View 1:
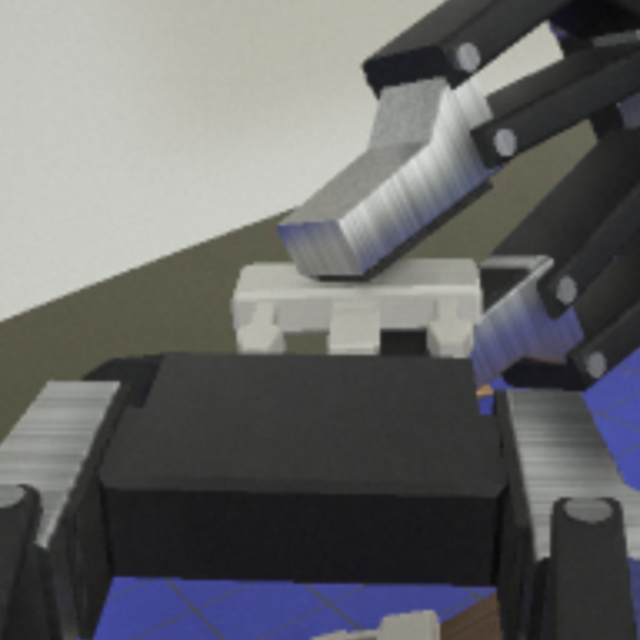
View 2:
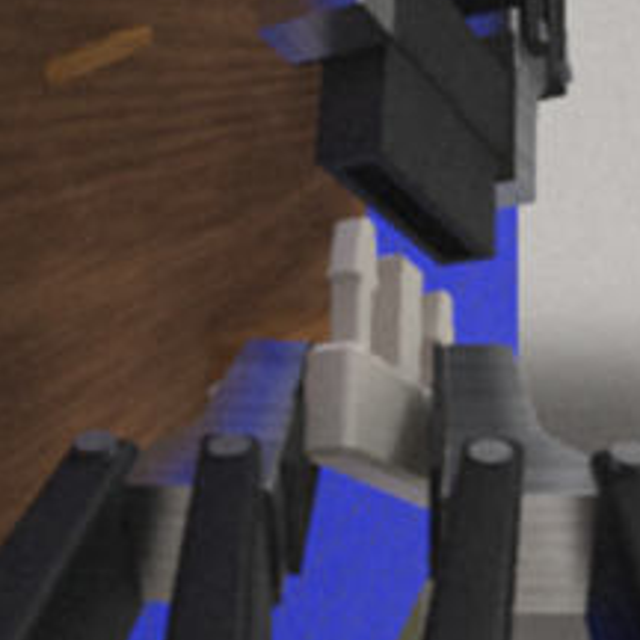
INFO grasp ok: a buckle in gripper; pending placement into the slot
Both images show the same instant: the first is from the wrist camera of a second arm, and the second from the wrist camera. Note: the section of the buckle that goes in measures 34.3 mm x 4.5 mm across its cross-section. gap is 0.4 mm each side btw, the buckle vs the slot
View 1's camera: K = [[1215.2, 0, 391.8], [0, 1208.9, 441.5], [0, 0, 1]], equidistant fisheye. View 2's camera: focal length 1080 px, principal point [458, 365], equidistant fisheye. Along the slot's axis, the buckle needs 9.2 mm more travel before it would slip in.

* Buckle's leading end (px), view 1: [353, 360]
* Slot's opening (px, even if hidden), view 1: [318, 388]
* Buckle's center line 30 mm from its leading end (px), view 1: [358, 283]
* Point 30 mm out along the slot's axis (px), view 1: [329, 304]
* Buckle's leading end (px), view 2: [398, 263]
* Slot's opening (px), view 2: [413, 216]
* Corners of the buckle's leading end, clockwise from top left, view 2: [334, 222], [365, 217], [452, 298], [425, 301]
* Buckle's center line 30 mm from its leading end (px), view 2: [391, 473]
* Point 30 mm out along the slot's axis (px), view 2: [407, 413]
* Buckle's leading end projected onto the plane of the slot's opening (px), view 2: [400, 204]
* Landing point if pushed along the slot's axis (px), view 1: [351, 388]
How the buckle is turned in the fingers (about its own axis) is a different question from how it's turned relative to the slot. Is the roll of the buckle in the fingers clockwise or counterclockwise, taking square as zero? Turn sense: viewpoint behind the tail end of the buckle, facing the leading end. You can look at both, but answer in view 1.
Counterclockwise
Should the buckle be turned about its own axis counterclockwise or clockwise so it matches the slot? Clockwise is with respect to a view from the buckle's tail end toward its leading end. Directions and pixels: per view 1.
Counterclockwise
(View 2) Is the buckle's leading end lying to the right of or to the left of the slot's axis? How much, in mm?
Left, 2.0 mm
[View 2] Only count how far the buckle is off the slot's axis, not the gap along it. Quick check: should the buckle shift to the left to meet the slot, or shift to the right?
It should shift to the right.
